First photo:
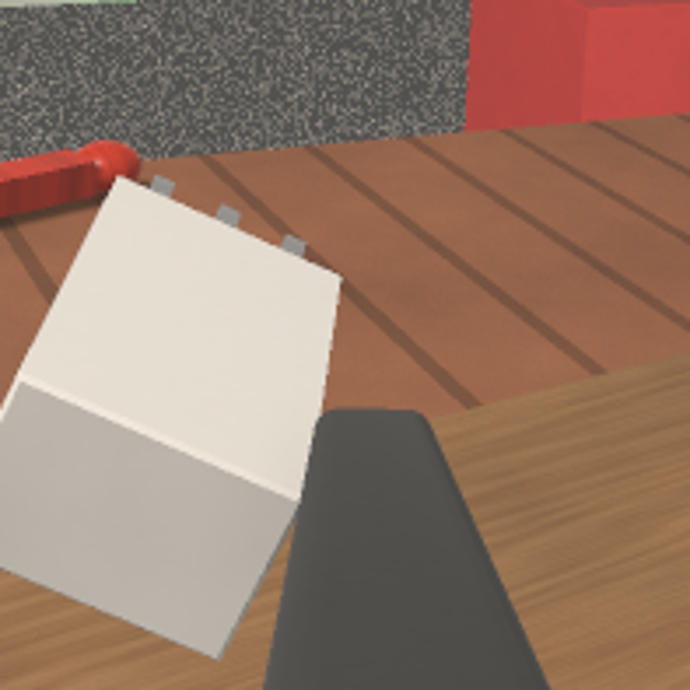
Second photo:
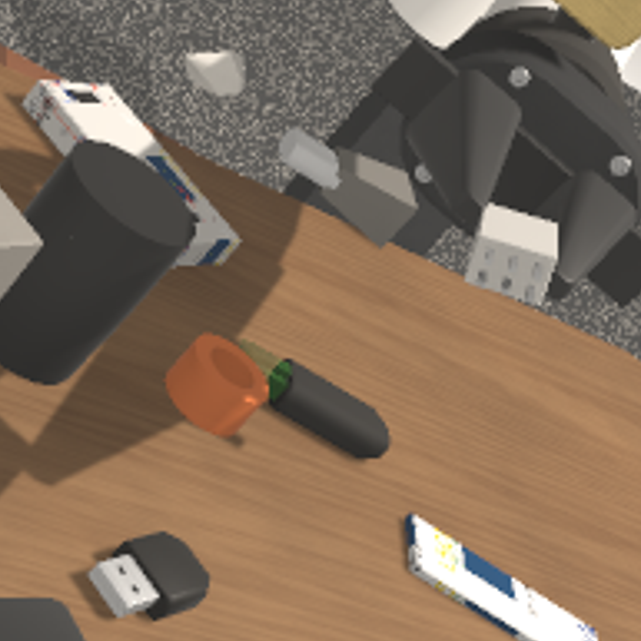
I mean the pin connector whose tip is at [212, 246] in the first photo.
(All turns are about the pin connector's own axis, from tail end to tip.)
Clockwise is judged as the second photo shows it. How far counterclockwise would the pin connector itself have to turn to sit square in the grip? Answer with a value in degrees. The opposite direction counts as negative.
-26
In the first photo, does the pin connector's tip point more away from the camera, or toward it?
Away
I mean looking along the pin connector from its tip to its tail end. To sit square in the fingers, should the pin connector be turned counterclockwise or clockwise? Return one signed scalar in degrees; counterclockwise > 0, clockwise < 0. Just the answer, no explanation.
-26
